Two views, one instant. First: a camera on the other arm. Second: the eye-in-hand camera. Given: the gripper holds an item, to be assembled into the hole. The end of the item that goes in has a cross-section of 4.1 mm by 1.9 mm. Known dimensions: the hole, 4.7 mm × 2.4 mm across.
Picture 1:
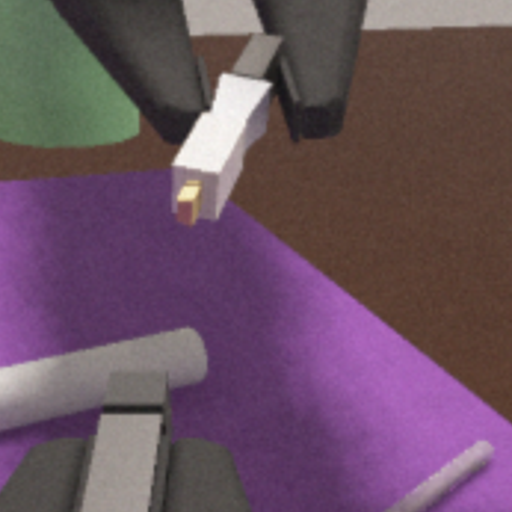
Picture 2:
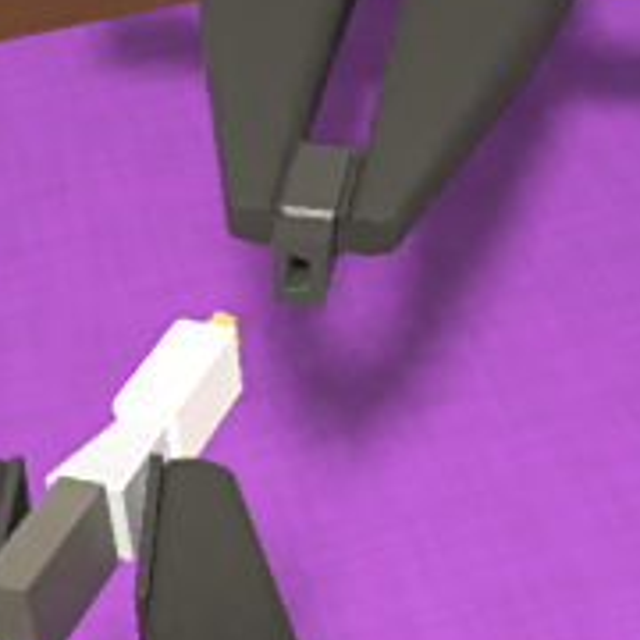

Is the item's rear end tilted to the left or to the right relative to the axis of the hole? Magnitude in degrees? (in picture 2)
12 deg left

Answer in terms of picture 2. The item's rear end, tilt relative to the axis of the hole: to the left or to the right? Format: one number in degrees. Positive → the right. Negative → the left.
-12

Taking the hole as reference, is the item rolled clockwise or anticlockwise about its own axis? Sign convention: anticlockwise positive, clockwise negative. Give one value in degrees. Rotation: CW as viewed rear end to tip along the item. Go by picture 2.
6

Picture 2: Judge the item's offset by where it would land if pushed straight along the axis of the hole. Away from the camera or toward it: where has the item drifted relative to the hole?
Toward it

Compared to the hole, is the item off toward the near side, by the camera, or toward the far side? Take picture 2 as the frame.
Toward the near side, 8.2 mm.

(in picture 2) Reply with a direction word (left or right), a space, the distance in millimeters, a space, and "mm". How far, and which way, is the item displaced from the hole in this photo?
left 5.2 mm

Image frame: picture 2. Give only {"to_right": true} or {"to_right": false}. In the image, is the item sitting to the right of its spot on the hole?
{"to_right": false}
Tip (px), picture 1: (184, 211)
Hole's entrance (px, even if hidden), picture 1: (142, 402)
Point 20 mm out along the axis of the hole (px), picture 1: (159, 298)
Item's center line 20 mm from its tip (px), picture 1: (226, 134)
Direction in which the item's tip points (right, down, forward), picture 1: [-0.20, 0.59, -0.78]
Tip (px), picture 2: (229, 329)
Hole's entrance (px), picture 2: (298, 273)
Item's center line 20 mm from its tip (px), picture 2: (140, 451)
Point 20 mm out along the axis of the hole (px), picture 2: (269, 378)
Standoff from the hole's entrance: 24.9 mm
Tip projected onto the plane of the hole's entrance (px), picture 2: (271, 200)
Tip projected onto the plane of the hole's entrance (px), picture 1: (165, 333)

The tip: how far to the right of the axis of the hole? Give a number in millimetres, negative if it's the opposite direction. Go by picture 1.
1.3

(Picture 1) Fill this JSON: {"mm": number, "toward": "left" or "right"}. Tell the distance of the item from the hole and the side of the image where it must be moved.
{"mm": 1.3, "toward": "left"}

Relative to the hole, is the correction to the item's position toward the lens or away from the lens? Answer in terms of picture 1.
Away from the lens

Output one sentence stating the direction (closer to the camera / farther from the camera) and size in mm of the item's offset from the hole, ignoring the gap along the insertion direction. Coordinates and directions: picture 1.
The item is 9.6 mm closer to the camera.
